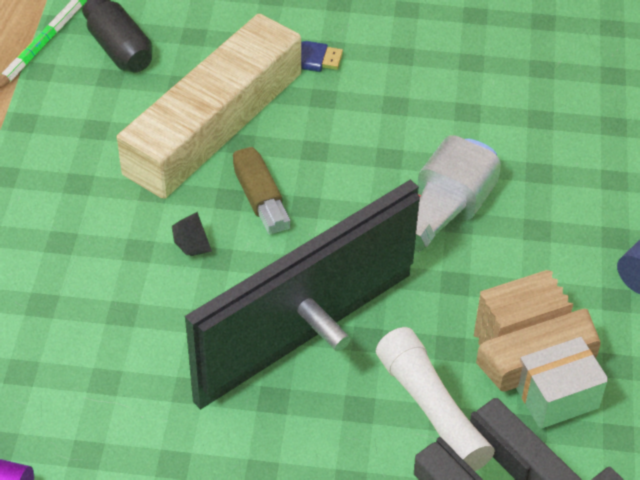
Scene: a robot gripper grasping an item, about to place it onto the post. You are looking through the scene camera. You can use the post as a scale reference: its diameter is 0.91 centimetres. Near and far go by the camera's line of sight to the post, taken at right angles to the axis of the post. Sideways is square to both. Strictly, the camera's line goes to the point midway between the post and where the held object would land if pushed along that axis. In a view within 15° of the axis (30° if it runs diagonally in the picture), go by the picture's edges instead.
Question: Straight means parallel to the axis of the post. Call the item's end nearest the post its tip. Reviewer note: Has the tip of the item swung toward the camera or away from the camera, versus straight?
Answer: The tip has swung 8° away from the camera.
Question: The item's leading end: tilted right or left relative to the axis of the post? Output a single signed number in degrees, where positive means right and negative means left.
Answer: 9
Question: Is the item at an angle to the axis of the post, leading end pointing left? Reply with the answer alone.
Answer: no
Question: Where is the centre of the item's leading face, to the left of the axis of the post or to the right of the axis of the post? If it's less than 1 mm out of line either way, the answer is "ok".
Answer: right
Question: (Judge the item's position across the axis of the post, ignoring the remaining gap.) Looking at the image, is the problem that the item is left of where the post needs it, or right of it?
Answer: It's right of it.
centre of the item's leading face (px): (394,342)
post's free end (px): (342,344)
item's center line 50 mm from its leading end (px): (451,424)
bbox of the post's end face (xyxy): [334, 336, 350, 351]
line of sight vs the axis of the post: 64 degrees
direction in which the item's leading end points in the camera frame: [-0.46, -0.66, 0.60]
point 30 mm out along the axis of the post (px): (385,387)
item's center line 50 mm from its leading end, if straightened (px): (470,417)
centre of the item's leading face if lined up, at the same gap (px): (366,367)
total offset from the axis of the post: 17.2 mm
